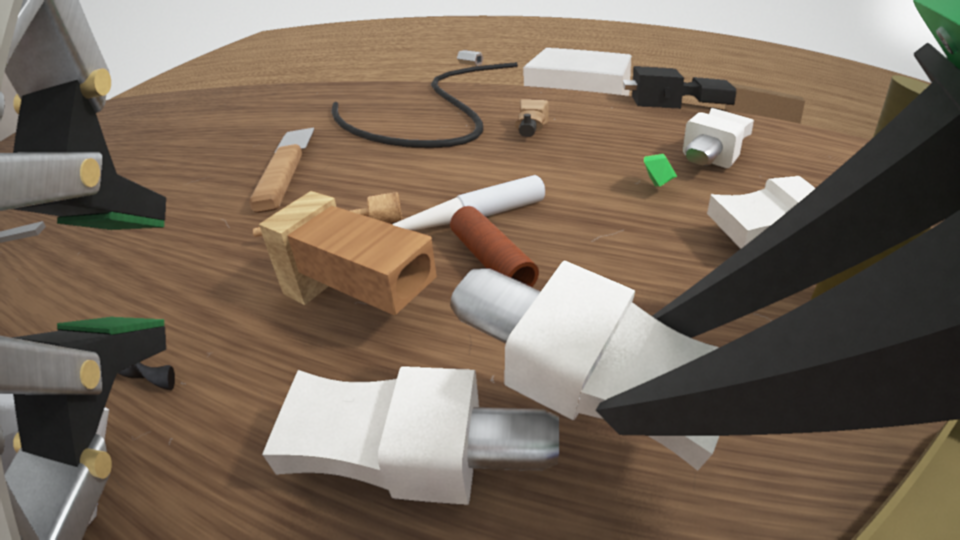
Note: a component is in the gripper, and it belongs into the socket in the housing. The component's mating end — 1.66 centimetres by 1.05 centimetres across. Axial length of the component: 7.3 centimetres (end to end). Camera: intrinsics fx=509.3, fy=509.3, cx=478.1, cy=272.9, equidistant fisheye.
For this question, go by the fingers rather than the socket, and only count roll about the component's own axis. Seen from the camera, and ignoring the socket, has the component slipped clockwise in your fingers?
No
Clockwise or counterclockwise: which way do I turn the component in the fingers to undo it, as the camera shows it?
clockwise
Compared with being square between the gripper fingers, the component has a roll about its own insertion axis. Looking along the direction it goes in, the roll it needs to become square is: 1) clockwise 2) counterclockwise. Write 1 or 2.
1
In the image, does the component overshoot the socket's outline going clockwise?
No.
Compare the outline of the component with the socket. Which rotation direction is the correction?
Clockwise
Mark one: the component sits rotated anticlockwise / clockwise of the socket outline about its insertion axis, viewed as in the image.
anticlockwise
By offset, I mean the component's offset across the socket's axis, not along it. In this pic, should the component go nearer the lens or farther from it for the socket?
Farther
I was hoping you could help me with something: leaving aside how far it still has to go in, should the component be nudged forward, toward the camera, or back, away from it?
back
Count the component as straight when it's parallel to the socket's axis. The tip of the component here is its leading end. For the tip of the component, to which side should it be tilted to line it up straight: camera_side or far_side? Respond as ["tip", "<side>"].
["tip", "far_side"]
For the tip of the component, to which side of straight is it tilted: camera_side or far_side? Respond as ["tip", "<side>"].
["tip", "camera_side"]
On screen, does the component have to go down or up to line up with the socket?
Down
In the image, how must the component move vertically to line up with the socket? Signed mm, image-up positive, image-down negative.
-1.4 mm
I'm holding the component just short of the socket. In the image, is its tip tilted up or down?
Up
